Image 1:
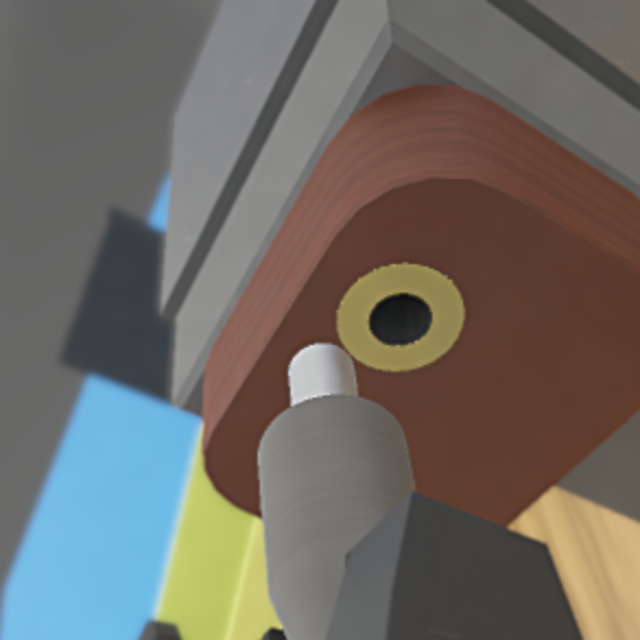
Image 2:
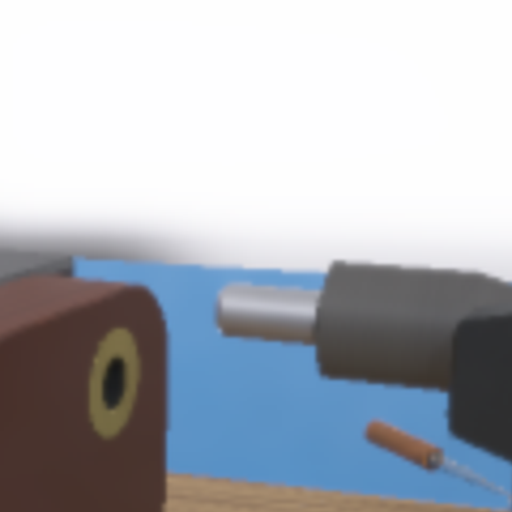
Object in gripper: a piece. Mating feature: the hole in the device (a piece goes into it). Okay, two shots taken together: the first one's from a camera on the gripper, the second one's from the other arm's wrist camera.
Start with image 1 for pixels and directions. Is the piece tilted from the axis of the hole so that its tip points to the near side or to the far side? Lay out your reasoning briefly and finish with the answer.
If it were straight, the piece would be seen about 42° from end-on
It's seen about 37° from end-on
Its rear end leans 42 - 37 = 5° to the near side, so its tip points to the far side
Answer: far side
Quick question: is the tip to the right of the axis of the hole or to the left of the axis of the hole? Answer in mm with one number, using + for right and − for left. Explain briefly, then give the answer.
Tip at (320, 365), hole at (400, 320)
Gap along the axis ≈ 11.6 mm
Pushed straight in, it lands at (317, 273)
Its miss has a component of 79.9 px left
Scale that way ≈ 10.83 px/mm
Offset = 79.9 / 10.83 = 7.4 mm
Answer: -7.4
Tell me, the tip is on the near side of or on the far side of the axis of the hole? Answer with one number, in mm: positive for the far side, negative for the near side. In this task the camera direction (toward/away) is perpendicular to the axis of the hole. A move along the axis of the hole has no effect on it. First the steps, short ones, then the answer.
Image 1: tip at (320, 365), hole at (400, 320)
Image 2: tip at (219, 309), hole at (114, 383)
Let g be the gap along the axis, d the offset away from image 1's camera, and s the offset to the right in image 1
s ≈ -7.4 mm
In image 1 it looks 2.7 mm out along the axis: 0.64 g + 0.77 d + 0.04 s = 2.7
In image 2 it looks 9.6 mm out along the axis: 0.91 g - 0.26 d + 0.33 s = 9.6
Solving: g = 11.6 mm, d = -5.7 mm
Answer: -5.7
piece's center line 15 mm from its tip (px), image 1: (337, 492)
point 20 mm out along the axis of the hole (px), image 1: (415, 482)
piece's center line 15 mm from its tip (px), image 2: (370, 323)
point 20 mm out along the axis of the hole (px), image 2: (293, 409)
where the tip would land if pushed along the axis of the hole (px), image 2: (117, 298)
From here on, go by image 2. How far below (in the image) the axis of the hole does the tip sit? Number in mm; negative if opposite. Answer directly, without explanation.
-9.2
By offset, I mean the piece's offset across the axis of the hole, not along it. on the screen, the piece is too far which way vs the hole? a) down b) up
b
